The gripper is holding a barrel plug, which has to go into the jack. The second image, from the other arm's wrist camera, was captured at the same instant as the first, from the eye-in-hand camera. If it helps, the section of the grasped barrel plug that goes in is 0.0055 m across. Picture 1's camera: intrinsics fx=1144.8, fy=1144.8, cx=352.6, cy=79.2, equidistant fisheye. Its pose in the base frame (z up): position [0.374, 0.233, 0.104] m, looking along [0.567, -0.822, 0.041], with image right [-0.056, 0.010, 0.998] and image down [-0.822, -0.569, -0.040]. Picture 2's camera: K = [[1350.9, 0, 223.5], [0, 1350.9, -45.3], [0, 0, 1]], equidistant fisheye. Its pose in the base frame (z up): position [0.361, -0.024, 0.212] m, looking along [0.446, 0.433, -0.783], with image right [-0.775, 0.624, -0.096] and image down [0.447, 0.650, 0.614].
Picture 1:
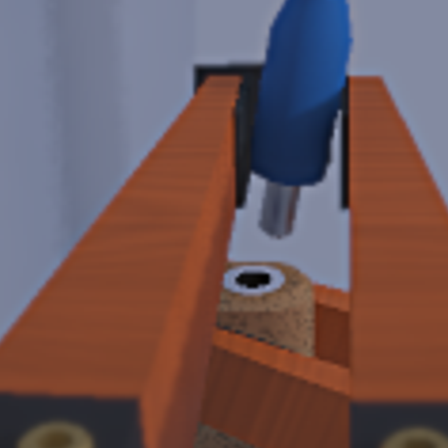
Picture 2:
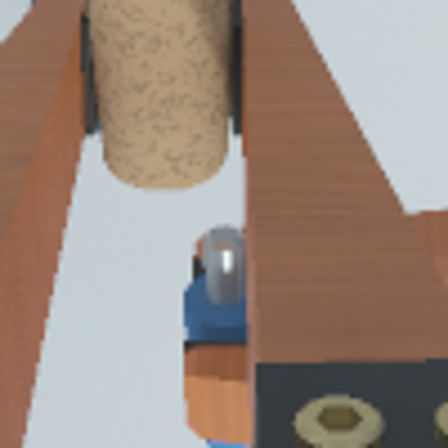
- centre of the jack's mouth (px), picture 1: (253, 279)
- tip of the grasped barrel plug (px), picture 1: (274, 232)
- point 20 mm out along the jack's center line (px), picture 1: (249, 167)
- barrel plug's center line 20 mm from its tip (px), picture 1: (296, 114)
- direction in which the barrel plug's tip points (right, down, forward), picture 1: [-0.19, 0.93, 0.33]
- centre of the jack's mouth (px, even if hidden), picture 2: (172, 146)
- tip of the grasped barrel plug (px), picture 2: (223, 233)
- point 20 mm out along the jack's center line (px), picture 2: (179, 249)
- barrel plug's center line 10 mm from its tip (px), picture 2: (226, 291)
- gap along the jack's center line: 11.8 mm
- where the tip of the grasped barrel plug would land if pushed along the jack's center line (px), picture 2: (222, 171)
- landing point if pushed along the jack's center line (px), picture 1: (276, 298)
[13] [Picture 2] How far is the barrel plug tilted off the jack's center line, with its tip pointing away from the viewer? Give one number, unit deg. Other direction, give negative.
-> 11
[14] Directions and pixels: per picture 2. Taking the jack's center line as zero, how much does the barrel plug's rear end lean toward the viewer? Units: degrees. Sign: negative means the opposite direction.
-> 11
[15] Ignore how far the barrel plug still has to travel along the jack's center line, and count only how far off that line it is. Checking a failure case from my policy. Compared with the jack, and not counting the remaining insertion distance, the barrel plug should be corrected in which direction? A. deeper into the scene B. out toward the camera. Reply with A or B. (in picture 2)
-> A
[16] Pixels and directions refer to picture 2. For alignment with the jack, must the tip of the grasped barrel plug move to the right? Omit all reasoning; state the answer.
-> no
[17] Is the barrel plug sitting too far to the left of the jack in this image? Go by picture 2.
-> No
